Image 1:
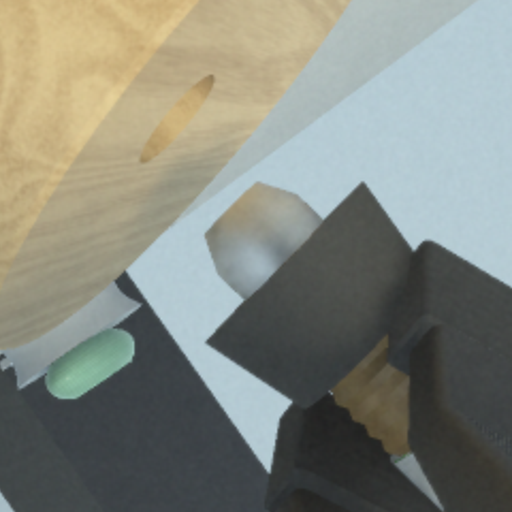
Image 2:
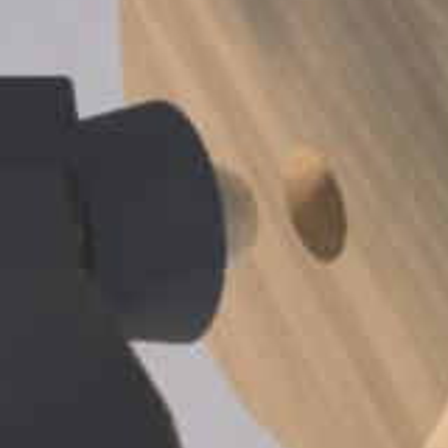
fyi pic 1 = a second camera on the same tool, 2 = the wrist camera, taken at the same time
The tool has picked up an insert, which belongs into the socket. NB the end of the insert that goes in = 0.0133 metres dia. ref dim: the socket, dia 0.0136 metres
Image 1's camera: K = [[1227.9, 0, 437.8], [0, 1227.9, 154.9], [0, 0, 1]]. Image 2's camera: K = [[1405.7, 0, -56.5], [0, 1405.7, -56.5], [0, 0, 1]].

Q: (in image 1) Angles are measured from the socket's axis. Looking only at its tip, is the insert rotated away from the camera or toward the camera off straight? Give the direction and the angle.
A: Toward the camera, 4.3°

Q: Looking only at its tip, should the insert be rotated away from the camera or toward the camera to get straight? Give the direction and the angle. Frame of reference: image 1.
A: Away from the camera, 4.3°

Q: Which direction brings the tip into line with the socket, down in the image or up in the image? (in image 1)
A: Up

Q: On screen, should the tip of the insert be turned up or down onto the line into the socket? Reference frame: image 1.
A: down

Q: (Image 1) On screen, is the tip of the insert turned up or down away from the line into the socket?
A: up
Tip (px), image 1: (230, 208)
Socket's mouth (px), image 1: (177, 119)
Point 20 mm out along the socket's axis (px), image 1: (308, 223)
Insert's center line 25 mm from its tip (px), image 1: (381, 354)
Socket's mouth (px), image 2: (314, 204)
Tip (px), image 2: (238, 213)
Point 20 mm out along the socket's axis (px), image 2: (159, 238)
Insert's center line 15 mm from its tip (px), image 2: (116, 225)
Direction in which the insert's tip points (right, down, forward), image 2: [0.95, -0.03, 0.31]
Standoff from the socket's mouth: 11.8 mm
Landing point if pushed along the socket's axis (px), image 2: (329, 193)
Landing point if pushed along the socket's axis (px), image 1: (153, 146)

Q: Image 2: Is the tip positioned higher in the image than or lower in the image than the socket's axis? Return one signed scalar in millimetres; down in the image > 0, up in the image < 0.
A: -0.9

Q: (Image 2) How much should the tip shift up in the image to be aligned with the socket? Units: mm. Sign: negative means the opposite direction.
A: -0.9

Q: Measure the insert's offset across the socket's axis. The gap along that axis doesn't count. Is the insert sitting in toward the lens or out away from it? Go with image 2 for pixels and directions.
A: in

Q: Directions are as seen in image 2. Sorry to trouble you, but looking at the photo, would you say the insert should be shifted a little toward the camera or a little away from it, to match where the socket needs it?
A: away
